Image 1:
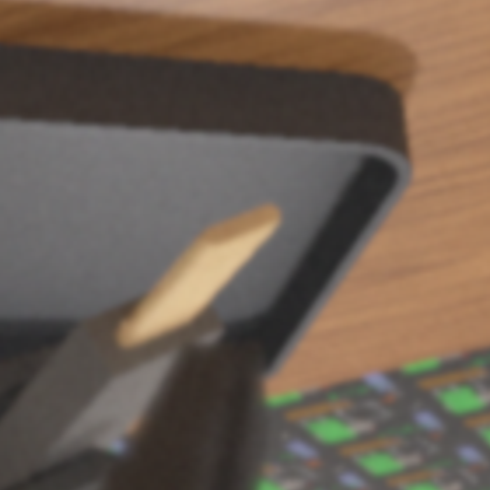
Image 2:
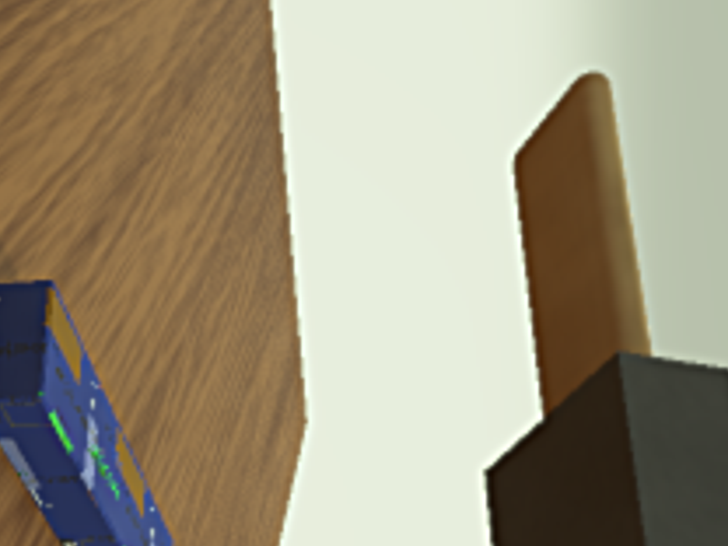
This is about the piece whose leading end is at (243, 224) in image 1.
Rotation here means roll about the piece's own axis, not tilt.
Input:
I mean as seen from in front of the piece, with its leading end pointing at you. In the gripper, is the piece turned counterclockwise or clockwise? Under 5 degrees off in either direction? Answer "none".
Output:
Counterclockwise
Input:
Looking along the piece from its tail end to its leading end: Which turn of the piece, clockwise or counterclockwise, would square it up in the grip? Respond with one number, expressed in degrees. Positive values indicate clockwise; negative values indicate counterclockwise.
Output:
-13.5
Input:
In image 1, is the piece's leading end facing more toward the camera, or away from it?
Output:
Toward
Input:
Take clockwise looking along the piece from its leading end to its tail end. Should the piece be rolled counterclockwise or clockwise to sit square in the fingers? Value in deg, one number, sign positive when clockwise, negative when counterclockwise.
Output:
13.5
